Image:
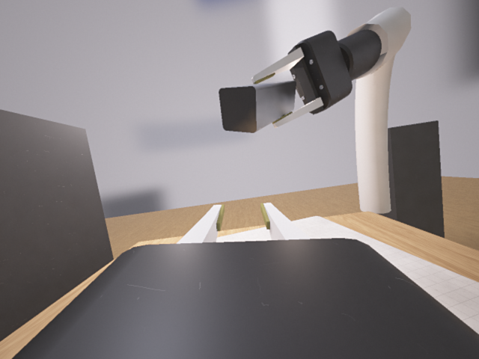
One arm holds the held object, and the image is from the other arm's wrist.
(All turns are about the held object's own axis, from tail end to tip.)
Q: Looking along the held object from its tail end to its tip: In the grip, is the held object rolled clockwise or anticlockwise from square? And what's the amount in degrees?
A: Anticlockwise, 29.3°
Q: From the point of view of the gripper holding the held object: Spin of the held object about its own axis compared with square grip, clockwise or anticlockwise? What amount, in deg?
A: Anticlockwise, 29.3°
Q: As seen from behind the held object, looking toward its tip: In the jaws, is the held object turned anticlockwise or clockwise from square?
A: Anticlockwise
